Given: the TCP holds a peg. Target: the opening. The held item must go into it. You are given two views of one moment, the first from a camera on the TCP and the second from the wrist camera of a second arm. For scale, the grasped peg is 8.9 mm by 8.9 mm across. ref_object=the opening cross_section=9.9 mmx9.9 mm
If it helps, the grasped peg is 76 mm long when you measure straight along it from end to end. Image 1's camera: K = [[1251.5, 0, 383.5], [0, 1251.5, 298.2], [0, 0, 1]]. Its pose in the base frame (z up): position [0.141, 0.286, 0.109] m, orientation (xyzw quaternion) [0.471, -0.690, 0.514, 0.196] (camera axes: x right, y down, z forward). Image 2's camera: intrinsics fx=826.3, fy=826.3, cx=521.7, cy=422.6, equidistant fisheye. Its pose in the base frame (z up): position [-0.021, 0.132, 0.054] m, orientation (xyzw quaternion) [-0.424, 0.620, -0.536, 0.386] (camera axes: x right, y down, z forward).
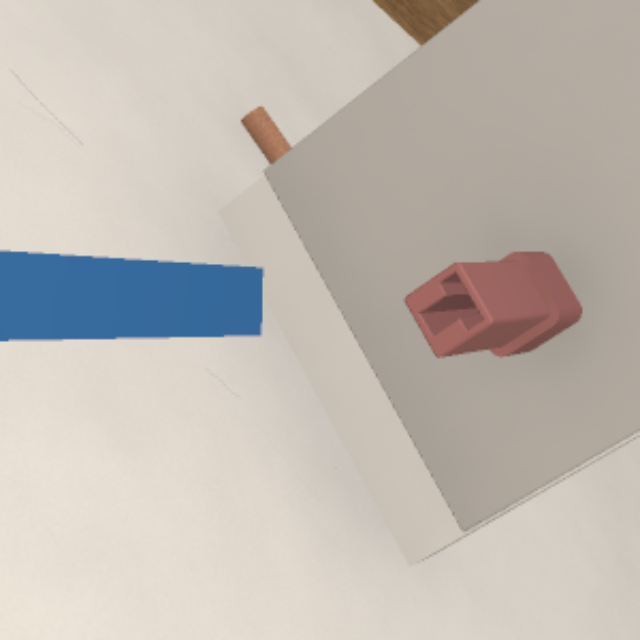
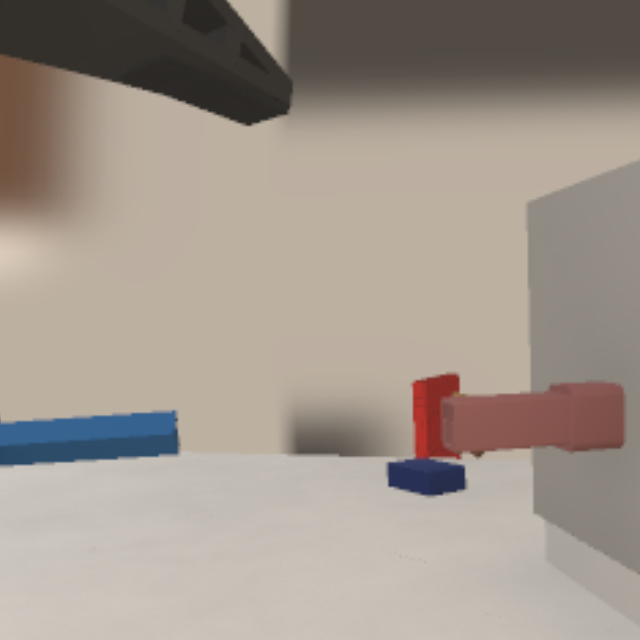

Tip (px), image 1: (234, 301)
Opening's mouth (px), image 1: (447, 310)
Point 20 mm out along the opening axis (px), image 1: (398, 314)
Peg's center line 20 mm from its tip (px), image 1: (135, 298)
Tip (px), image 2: (177, 436)
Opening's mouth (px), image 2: (447, 425)
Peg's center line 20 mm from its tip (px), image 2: (99, 441)
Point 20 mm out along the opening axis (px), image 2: (370, 430)
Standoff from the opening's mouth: 68 mm
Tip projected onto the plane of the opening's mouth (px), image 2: (444, 417)
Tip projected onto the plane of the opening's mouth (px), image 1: (443, 289)

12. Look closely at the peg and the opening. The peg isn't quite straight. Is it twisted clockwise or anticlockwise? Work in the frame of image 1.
clockwise

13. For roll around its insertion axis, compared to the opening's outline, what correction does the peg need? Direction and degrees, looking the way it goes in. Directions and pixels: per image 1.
Counterclockwise 32.6°

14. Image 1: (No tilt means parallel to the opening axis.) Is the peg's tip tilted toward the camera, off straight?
Yes.
